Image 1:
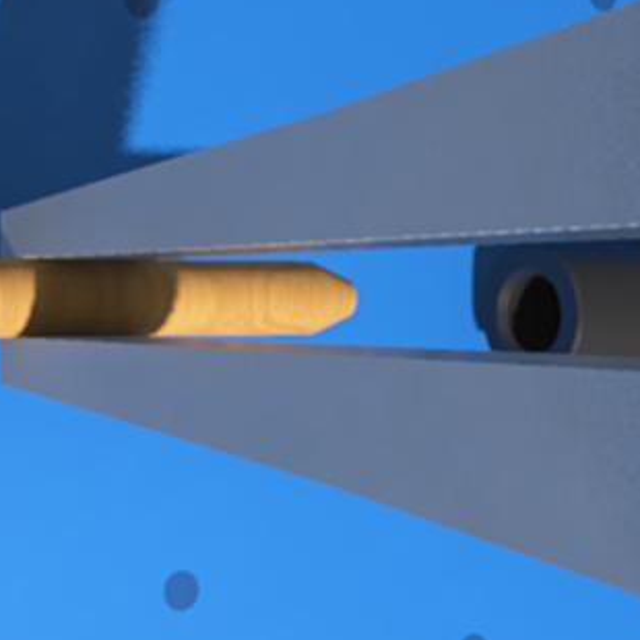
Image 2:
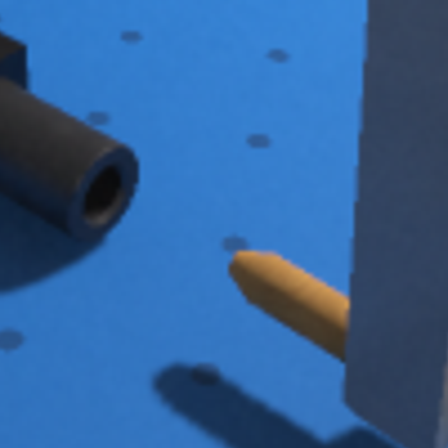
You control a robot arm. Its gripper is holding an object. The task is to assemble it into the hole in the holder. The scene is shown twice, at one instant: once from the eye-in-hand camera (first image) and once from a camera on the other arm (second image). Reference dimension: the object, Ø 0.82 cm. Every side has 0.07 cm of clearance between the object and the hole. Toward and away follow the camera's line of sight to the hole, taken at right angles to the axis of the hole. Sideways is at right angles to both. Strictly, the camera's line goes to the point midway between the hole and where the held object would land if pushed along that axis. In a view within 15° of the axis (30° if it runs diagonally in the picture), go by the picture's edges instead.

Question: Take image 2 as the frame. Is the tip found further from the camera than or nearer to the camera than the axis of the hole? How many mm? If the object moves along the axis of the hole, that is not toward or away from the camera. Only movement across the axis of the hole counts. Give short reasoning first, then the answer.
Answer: Image 2: tip at [237, 263], hole at [105, 194]
Image 1: tip at [345, 297], hole at [528, 314]
Let g be the gap along the axis, d the offset away from image 2's camera, and s the offset downward in image 2
s ≈ -1.1 mm
In image 2 it looks 22.3 mm out along the axis: 0.84 g + 0.53 d = 22.3
In image 1 it looks -2.4 mm across the axis (down is positive): 0.68 d - 0.73 s = -2.4
Solving: g = 29.5 mm, d = -4.7 mm
Answer: nearer, 4.7 mm
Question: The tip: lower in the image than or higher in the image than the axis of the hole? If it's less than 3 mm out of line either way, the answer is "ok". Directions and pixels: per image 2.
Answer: ok
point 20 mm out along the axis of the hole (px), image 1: [392, 317]
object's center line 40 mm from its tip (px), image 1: [18, 297]
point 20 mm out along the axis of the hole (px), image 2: [199, 249]
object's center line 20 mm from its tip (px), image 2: [345, 330]
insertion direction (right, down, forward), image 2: [-0.73, -0.29, 0.61]
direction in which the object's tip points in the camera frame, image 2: [-0.72, -0.31, 0.62]
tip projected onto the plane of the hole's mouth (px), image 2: [95, 181]
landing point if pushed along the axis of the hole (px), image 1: [551, 293]
